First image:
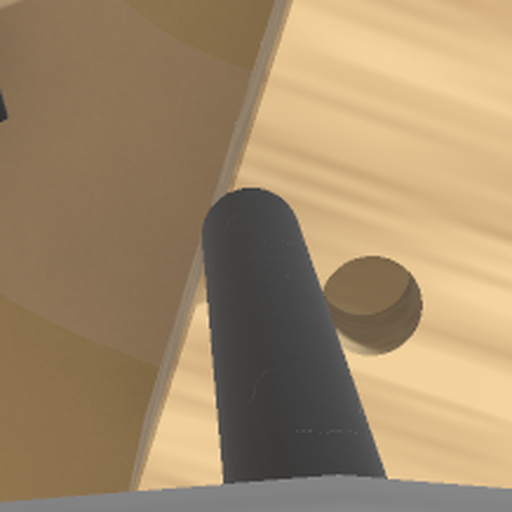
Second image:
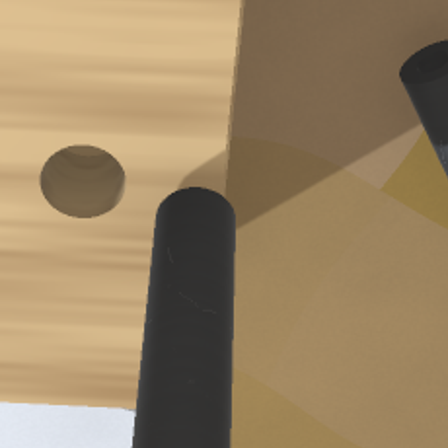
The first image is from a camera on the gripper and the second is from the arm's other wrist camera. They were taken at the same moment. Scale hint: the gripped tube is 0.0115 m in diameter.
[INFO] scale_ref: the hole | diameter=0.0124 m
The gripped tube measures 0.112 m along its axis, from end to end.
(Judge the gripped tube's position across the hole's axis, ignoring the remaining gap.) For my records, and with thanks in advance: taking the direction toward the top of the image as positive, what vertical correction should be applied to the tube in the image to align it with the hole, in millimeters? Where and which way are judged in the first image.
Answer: -9.2 mm
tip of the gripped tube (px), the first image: (251, 237)
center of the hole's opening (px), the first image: (371, 306)
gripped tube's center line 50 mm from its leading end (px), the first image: (278, 366)
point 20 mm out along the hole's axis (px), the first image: (381, 357)
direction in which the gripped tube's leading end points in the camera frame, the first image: [-0.10, -0.38, 0.92]
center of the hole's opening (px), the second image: (82, 182)
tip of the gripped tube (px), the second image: (195, 220)
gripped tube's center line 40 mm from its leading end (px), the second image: (183, 413)
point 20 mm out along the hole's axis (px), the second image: (75, 263)
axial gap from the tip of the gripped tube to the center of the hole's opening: 2.4 mm
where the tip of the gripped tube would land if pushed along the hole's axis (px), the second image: (195, 211)
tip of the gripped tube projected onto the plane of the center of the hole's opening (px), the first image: (251, 232)

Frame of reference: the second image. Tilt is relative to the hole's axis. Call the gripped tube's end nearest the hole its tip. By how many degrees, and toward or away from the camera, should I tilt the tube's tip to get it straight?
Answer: 1.8 degrees, away from the camera.

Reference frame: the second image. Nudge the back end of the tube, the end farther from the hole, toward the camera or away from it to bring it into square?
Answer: Toward the camera
